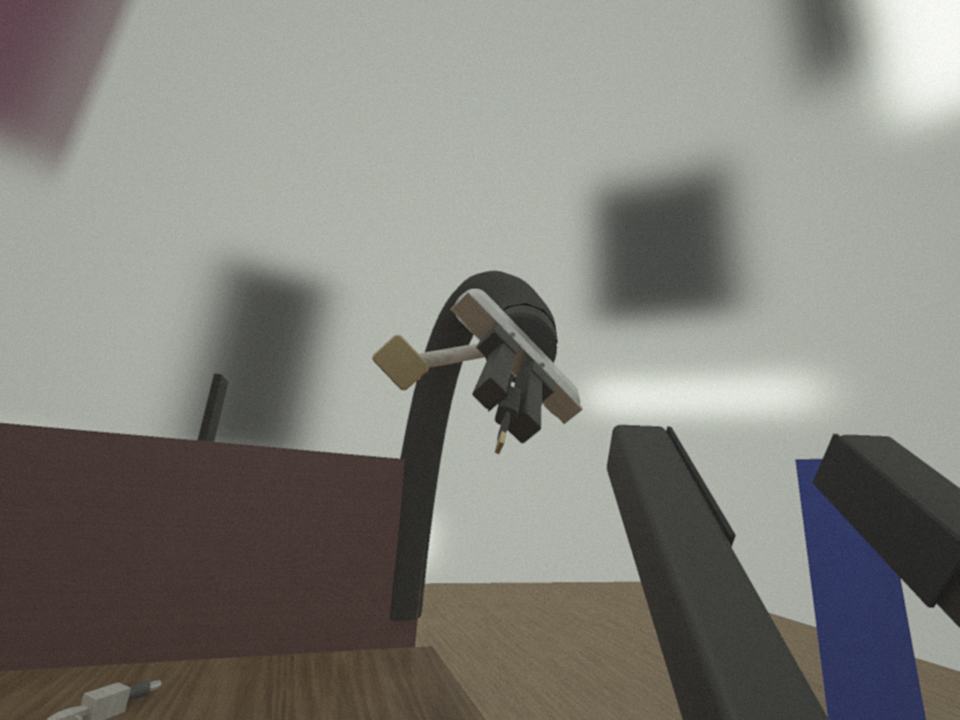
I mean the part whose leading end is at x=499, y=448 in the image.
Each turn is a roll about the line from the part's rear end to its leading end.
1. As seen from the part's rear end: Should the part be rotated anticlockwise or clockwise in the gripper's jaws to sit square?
Anticlockwise
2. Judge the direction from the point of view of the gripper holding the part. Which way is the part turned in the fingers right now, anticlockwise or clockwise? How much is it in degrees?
Clockwise, 23.0 deg
